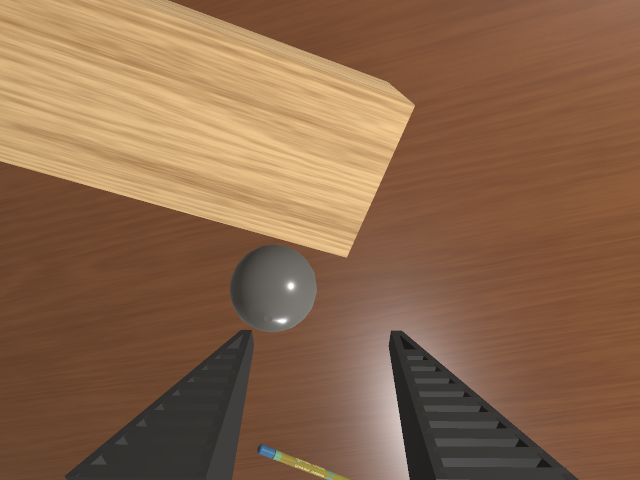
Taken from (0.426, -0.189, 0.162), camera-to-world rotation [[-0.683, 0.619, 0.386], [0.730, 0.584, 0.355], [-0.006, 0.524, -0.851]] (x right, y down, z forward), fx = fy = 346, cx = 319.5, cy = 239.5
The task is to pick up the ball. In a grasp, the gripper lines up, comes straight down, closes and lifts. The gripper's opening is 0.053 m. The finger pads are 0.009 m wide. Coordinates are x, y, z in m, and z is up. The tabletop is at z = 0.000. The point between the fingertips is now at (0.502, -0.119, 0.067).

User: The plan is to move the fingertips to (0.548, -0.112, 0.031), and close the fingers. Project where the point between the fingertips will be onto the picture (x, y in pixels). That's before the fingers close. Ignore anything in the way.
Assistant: (272, 336)

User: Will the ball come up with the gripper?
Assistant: No
